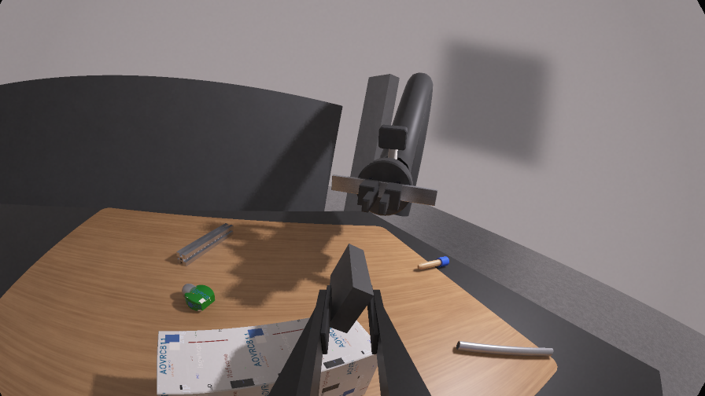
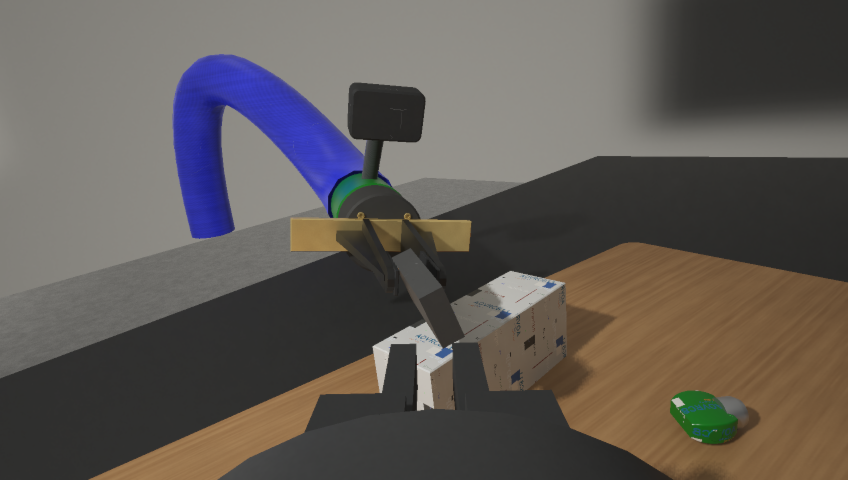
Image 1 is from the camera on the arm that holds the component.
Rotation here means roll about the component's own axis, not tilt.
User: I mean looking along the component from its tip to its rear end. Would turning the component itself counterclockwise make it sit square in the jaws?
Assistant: No
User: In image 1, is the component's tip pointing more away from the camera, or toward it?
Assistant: Away
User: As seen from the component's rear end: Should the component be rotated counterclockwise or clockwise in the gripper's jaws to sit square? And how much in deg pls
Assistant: Counterclockwise, 28°
